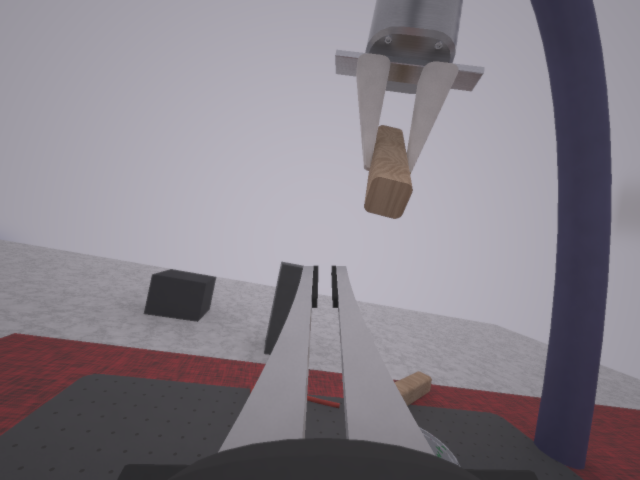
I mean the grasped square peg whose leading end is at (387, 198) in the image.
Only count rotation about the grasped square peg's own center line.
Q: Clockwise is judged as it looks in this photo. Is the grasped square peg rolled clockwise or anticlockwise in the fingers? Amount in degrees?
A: 5 degrees clockwise
